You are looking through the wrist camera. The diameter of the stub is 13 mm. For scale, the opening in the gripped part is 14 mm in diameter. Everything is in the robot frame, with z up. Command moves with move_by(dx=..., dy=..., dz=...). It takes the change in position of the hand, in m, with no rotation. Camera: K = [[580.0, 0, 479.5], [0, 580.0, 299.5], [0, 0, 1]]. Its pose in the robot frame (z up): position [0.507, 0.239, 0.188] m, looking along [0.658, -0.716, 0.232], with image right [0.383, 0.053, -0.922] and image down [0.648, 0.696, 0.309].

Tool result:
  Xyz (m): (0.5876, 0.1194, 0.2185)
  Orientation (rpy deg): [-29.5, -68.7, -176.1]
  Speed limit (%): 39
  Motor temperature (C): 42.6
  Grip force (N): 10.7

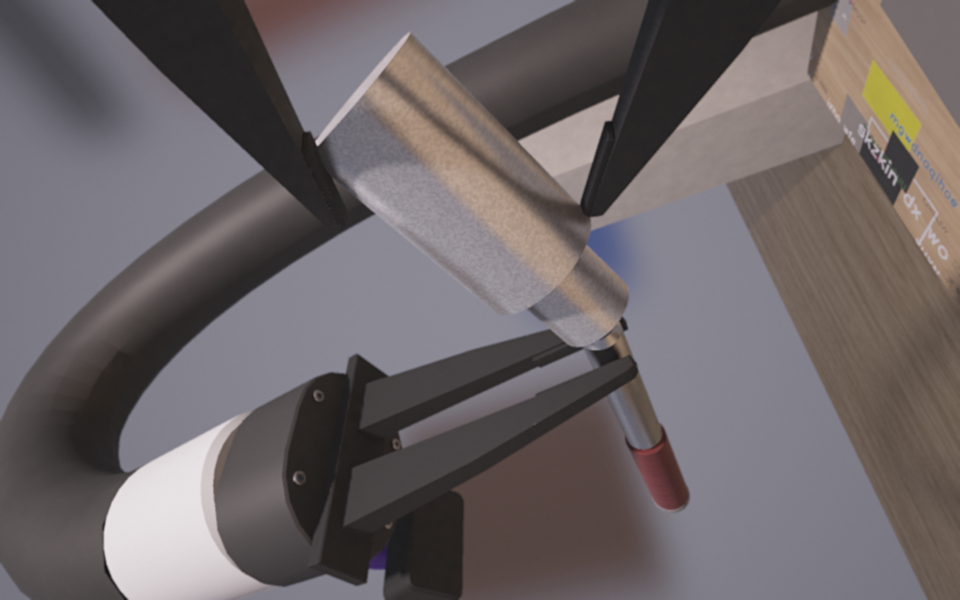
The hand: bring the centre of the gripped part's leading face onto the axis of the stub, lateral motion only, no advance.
move_by(dx=0.0000, dy=-0.0030, dz=0.0012)

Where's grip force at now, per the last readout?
10.7 N
